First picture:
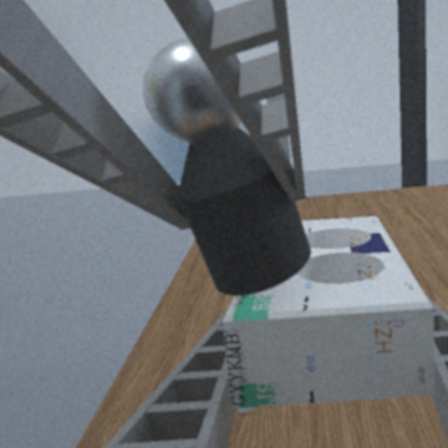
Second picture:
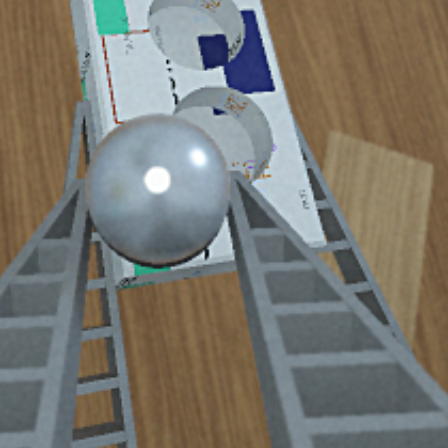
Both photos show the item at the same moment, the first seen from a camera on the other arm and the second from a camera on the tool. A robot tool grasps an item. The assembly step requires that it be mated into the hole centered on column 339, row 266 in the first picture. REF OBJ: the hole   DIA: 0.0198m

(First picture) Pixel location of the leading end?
[264, 267]
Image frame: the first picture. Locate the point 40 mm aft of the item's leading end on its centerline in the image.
[186, 62]
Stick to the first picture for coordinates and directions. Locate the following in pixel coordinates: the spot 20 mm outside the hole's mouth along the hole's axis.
[334, 178]
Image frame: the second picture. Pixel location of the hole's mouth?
[221, 135]
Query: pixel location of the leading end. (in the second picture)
[158, 202]
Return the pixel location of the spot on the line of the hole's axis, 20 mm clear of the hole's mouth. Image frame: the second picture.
[255, 96]
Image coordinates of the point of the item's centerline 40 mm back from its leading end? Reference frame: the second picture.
[157, 182]
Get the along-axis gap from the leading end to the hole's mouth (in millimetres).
5 mm
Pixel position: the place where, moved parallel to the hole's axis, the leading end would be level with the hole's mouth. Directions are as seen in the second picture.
[153, 209]
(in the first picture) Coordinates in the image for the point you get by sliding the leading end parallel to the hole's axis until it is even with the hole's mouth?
[266, 291]
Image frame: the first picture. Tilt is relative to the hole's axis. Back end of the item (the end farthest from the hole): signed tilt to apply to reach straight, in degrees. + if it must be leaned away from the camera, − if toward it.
8°
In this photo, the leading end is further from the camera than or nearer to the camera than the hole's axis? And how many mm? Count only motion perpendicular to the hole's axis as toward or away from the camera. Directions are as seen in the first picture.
Nearer, 11 mm
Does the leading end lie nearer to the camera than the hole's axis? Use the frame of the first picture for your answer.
Yes
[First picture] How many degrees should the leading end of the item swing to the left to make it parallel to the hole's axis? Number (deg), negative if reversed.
+13
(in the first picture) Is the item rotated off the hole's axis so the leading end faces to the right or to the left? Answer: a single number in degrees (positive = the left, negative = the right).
-13
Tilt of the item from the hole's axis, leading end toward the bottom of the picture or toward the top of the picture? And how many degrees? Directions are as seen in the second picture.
Up, 10°
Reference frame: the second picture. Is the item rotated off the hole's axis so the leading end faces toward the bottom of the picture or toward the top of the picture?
Up
